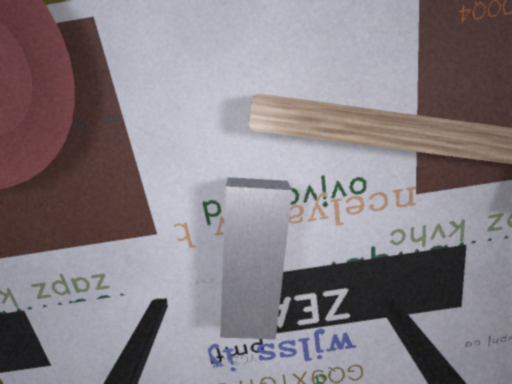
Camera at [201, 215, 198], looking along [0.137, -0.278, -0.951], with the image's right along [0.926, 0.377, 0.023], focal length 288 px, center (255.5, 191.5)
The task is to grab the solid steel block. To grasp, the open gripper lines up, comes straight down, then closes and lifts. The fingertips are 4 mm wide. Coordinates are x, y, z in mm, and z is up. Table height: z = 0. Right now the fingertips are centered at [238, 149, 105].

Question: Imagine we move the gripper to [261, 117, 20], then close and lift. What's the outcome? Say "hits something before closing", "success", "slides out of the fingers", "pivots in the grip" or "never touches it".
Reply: success

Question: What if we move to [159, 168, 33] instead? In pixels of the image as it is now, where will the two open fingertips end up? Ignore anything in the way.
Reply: [76, 149] and [222, 150]

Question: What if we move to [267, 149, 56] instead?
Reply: [241, 258] and [386, 258]
